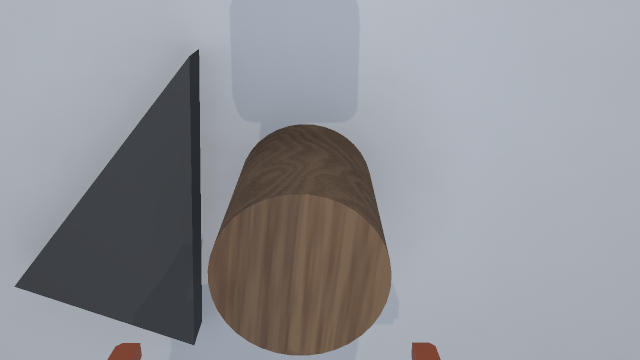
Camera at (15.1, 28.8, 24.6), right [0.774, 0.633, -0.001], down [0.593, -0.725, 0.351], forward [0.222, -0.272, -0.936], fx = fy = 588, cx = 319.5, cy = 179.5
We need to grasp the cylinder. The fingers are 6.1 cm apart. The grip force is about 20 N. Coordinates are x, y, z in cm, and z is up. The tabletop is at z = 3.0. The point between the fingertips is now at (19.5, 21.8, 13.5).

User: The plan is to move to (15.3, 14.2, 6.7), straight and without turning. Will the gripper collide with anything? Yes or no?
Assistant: Yes

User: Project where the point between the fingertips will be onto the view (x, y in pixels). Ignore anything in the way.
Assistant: (62, 307)
